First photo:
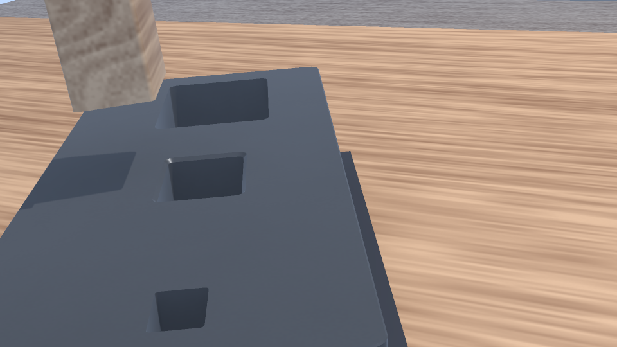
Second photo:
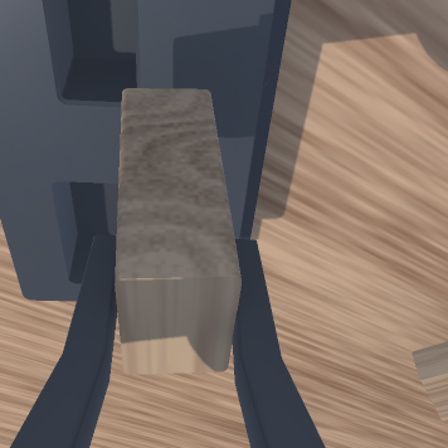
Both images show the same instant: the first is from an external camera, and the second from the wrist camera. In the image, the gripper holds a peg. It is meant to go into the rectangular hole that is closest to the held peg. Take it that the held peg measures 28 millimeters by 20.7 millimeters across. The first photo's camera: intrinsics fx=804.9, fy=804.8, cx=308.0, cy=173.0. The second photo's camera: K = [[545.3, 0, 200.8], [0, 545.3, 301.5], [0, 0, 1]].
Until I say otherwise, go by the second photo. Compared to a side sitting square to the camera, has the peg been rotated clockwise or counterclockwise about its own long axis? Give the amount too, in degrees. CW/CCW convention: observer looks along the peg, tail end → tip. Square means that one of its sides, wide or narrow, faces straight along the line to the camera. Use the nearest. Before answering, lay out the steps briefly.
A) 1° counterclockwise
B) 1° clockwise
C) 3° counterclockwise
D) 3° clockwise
Across its tip, its midline runs from [124, 141] to [207, 141]
Square to the camera, that would run from [125, 143] to [207, 139]
So it's rolled about 3° clockwise
Final answer: D
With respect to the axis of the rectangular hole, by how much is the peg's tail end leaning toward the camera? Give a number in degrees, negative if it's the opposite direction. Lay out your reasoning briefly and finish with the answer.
If it were straight, the peg would be seen about 34° from end-on
It's seen about 33° from end-on
Its tail end leans 34 - 33 = 1° toward the camera, so its tip points away from the camera
Final answer: 1
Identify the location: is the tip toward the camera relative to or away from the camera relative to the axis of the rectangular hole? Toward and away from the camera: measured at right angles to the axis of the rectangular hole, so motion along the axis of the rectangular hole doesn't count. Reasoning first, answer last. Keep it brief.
The second photo: tip at [166, 141], rectangular hole at [94, 52]
The first photo: tip at [122, 90], rectangular hole at [202, 175]
Let g be the gap along the axis, d the offset away from the second photo's camera, and s the offset to the right in the second photo
s ≈ 20.8 mm
In the second photo it looks 13.9 mm out along the axis: 0.45 g + 0.88 d - 0.13 s = 13.9
In the first photo it looks 24.8 mm out along the axis: 0.93 g + 0.35 d + 0.1 s = 24.8
Solving: g = 21.5 mm, d = 7.9 mm
Final answer: away
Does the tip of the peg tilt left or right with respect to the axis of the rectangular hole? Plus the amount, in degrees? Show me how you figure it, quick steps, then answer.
Tip at [166, 141]
50 mm back along its center line: [175, 291]
If it were straight, that would be at [159, 292]
The difference has a component of 15.6 px right
At about 5.21 px/mm, that's 15.6 / 5.21 = 3.0 mm
Its tail end leans asin(3.0 / 50) = 3° that way, so its tip points left
Final answer: left, 3°
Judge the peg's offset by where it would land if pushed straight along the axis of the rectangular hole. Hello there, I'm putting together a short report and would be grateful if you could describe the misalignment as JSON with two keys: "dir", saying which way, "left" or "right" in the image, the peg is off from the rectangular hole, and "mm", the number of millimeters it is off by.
{"dir": "right", "mm": 20.8}
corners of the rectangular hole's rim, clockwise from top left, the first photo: [168, 159], [243, 152], [241, 193], [155, 200]
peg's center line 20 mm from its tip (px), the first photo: [104, 15]
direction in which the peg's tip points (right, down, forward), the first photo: [0.14, 0.91, 0.38]
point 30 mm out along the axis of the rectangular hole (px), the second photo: [79, 116]
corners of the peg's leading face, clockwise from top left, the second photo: [121, 88], [211, 89], [204, 186], [127, 186]
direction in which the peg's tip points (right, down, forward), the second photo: [-0.07, -0.76, 0.64]
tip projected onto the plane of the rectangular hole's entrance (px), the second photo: [168, 96]
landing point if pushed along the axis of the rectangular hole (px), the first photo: [135, 166]
